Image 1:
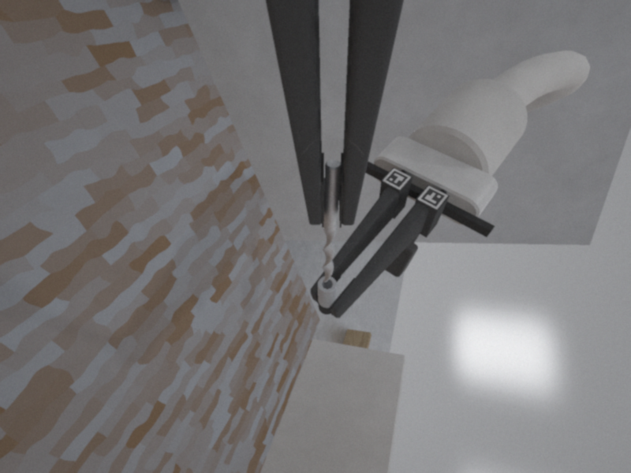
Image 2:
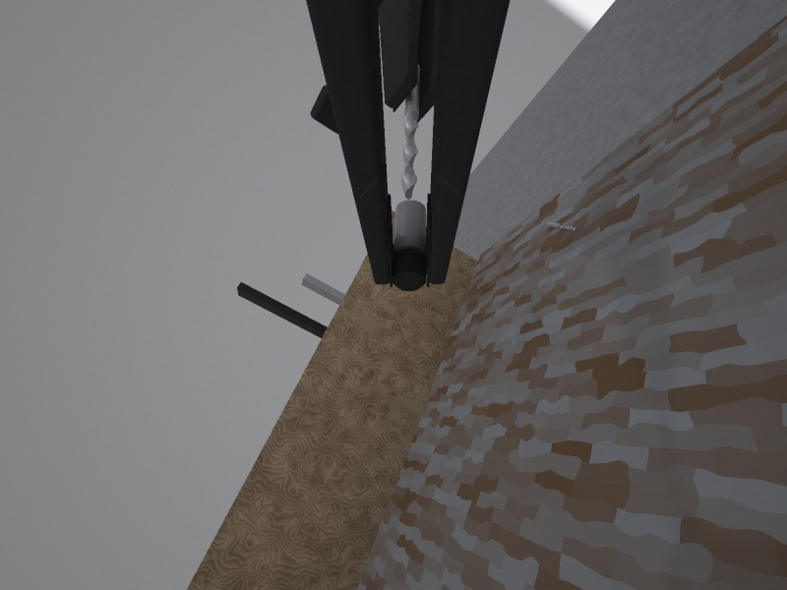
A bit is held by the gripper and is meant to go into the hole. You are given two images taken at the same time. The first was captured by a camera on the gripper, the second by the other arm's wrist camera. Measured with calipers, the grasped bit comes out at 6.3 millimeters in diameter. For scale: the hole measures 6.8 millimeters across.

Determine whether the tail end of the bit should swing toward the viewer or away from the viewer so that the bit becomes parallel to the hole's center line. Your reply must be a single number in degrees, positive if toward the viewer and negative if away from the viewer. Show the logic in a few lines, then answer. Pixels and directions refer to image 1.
Leading end at [327, 278]
50 mm back along its center line: [330, 218]
If it were straight, that would be at [328, 221]
The difference has a component of 2.8 px away from the viewer
At about 1.64 px/mm, that's 2.8 / 1.64 = 1.7 mm
Its tail end leans asin(1.7 / 50) = 2° that way, so its leading end points toward the viewer
Answer: 2

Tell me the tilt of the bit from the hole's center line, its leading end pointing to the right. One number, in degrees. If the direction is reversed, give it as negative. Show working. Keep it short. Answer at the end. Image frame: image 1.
Leading end at [327, 278]
50 mm back along its center line: [330, 218]
If it were straight, that would be at [328, 221]
The difference has a component of 2.2 px to the right
At about 2.21 px/mm, that's 2.2 / 2.21 = 1.0 mm
Its tail end leans asin(1.0 / 50) = 1° that way, so its leading end points to the left
Answer: -1

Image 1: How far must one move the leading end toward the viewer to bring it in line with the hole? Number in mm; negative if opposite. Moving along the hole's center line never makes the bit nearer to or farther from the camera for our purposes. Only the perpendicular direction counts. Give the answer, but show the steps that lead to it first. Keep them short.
Image 1: leading end at [327, 278], hole at [327, 283]
Image 2: leading end at [408, 194], hole at [410, 209]
Let g be the gap along the axis, d the offset away from image 1's camera, and s the offset to the right in image 1
s ≈ -0.1 mm
In image 1 it looks 3.2 mm out along the axis: 0.5 g + 0.87 d = 3.2
In image 2 it looks 6.1 mm out along the axis: 0.75 g + 0.52 d + 0.41 s = 6.1
Solving: g = 9.4 mm, d = -1.7 mm
Answer: -1.7
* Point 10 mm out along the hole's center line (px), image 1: [327, 275]
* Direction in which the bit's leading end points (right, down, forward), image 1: [0.00, 0.65, 0.76]
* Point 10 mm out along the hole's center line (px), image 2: [411, 190]
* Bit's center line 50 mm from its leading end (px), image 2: [412, 109]
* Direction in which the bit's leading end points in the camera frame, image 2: [-0.05, 0.90, -0.44]
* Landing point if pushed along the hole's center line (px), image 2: [408, 212]
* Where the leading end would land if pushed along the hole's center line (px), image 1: [327, 286]

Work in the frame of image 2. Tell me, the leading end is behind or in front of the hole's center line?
Behind

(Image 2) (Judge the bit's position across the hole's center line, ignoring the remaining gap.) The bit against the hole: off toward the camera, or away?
away
